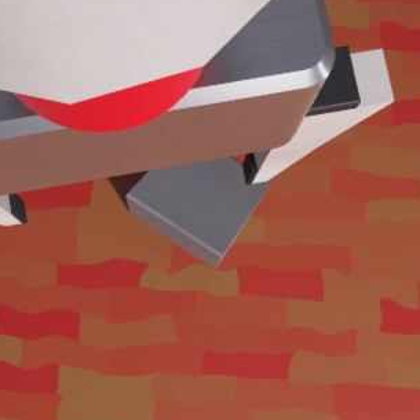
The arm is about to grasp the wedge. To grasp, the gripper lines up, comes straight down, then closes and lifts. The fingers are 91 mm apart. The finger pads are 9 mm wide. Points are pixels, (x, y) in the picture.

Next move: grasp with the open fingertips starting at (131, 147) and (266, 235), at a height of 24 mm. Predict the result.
It's held firmly, and lifts cleanly.
